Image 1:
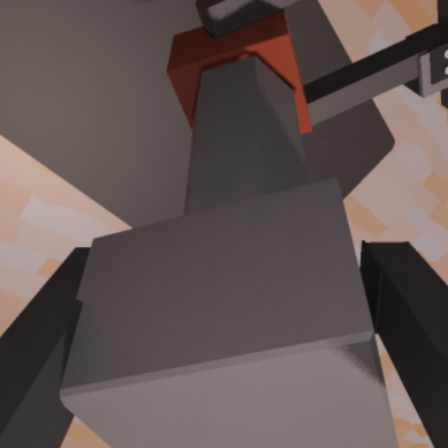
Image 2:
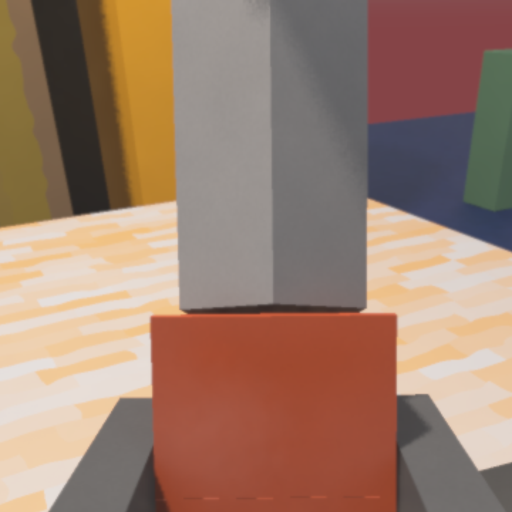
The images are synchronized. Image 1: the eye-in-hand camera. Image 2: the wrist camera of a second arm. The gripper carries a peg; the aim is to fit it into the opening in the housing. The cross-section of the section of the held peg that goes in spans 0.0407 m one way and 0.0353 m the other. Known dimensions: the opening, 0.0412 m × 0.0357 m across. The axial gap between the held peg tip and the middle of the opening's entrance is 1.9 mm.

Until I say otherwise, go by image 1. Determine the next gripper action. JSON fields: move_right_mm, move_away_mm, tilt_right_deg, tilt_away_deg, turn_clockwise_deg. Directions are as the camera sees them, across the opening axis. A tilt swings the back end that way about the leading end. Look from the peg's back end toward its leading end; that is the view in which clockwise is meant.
{"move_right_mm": 0.0, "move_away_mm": -0.1, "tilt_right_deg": 0, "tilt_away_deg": 0, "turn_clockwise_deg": 0}
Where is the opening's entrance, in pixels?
(242, 103)
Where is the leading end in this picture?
(242, 105)
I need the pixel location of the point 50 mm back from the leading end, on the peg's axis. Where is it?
(244, 183)
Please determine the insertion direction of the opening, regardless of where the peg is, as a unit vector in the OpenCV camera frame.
[-0.02, -0.71, 0.71]
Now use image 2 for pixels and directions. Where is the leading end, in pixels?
(273, 313)
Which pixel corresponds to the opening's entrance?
(273, 322)
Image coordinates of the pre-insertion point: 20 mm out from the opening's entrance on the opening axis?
(272, 222)
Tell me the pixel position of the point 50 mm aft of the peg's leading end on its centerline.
(270, 55)
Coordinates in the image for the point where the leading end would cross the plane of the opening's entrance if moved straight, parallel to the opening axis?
(273, 322)
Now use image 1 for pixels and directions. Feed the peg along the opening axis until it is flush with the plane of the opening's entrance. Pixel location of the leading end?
(242, 103)
